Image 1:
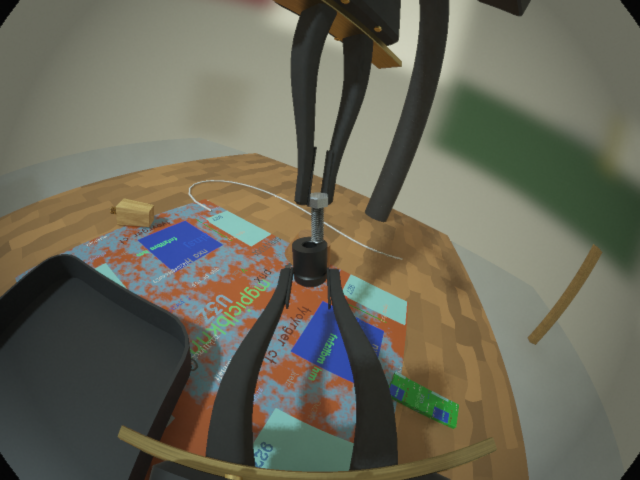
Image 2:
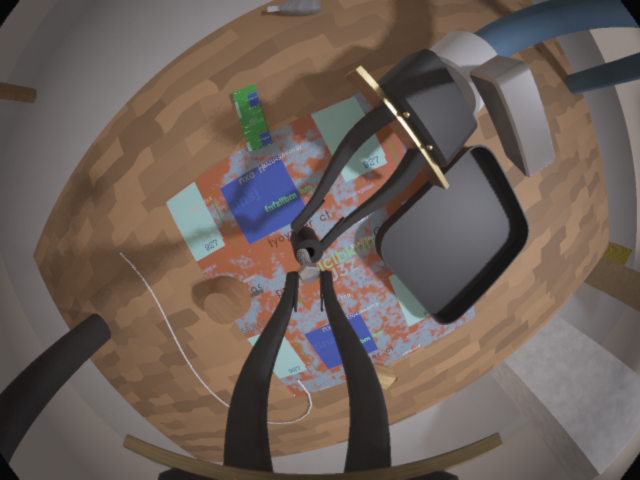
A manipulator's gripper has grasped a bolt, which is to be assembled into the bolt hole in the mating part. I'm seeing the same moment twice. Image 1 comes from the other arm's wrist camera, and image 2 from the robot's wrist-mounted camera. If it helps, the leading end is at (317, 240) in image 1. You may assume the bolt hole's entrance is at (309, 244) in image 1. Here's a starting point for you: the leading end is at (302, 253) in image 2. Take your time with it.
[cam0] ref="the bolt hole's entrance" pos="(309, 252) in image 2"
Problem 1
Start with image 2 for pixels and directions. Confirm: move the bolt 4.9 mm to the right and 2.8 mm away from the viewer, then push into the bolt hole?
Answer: Yes. It's already straight, so go ahead.

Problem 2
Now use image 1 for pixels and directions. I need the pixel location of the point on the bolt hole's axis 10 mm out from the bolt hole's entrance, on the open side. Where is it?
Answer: (309, 229)

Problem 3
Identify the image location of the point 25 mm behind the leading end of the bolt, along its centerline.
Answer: (317, 202)

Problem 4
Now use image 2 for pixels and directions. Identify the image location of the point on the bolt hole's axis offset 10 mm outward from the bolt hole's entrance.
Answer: (311, 259)

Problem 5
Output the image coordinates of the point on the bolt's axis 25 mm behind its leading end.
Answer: (308, 272)

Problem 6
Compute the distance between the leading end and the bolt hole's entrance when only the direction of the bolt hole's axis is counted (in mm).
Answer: 1.4 mm

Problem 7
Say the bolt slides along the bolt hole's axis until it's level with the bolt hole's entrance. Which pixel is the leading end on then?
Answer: (301, 252)

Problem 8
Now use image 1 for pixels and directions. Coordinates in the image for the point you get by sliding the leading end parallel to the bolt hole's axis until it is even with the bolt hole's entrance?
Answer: (317, 242)
